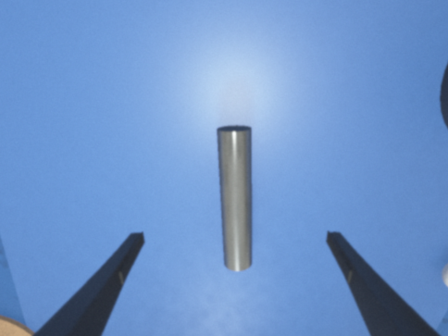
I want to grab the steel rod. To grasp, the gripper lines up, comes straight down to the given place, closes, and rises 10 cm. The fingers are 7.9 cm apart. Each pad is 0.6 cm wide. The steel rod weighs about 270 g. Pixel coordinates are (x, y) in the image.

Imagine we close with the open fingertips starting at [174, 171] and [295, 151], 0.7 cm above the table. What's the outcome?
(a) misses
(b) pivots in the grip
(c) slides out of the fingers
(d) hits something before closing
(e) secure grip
e
